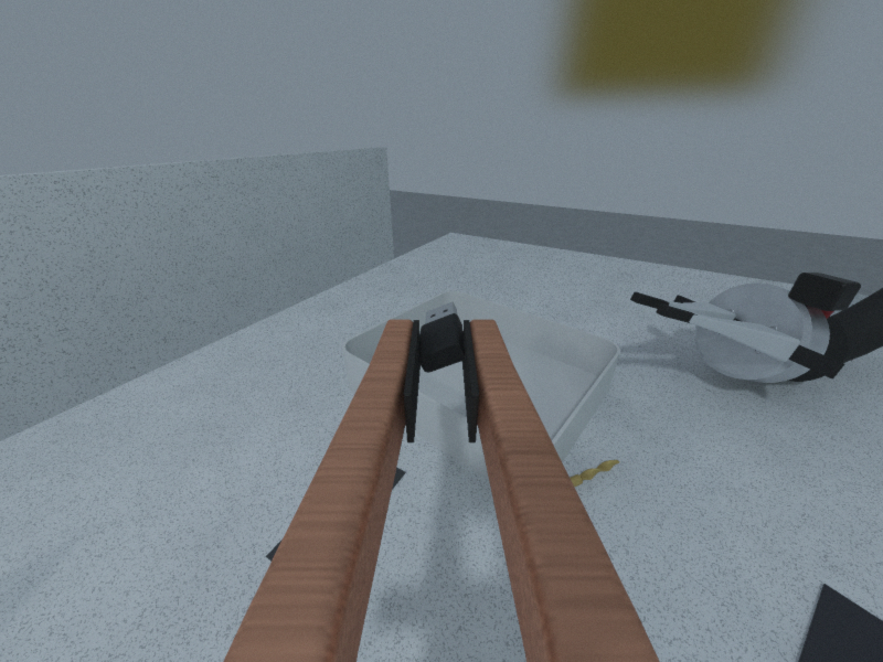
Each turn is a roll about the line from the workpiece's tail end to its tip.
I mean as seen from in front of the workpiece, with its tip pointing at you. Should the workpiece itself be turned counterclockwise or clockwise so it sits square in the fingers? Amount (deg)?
counterclockwise, 24°
